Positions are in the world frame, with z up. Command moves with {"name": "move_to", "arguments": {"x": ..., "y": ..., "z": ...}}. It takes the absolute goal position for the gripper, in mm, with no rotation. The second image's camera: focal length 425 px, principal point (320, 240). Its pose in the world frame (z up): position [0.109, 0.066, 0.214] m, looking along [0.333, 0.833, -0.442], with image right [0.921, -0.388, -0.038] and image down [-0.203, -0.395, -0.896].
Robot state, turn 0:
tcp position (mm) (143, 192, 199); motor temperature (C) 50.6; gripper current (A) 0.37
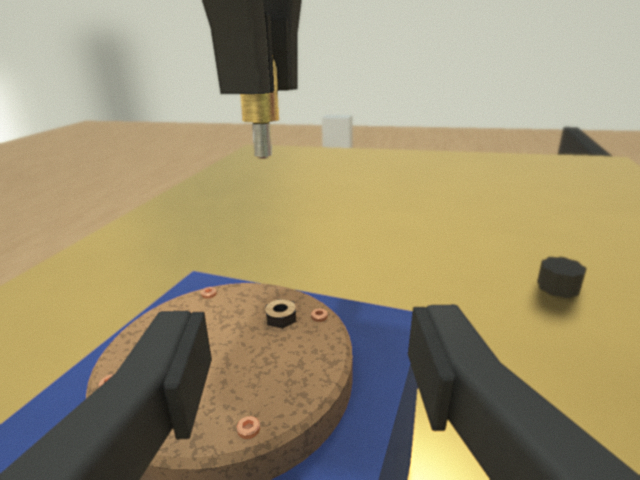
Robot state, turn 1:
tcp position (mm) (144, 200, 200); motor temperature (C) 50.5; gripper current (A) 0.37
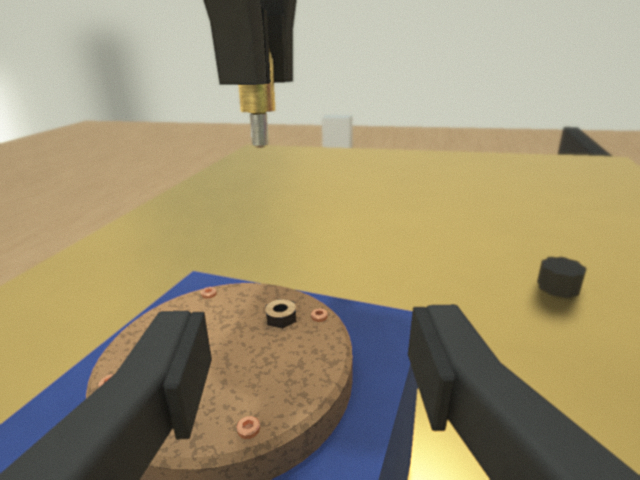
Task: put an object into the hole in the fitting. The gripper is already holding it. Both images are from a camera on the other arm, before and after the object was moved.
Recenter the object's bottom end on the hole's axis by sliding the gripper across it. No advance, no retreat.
{"name": "move_to", "arguments": {"x": 145, "y": 199, "z": 200}}
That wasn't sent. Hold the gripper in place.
{"name": "move_to", "arguments": {"x": 144, "y": 200, "z": 200}}
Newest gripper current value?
0.37 A
